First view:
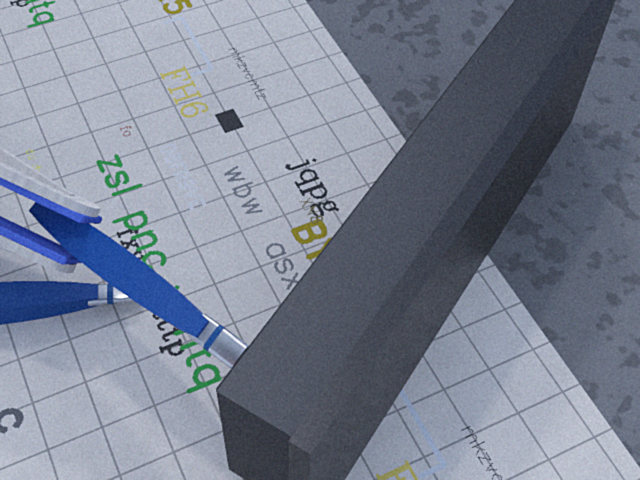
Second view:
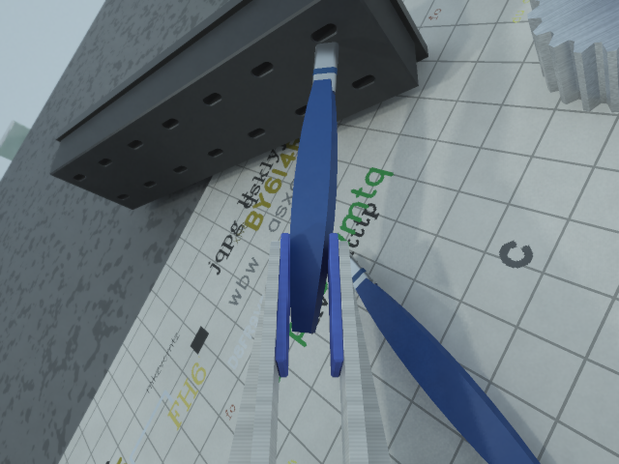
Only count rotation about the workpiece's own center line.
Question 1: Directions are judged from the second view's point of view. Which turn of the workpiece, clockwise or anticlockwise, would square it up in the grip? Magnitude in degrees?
16 deg clockwise
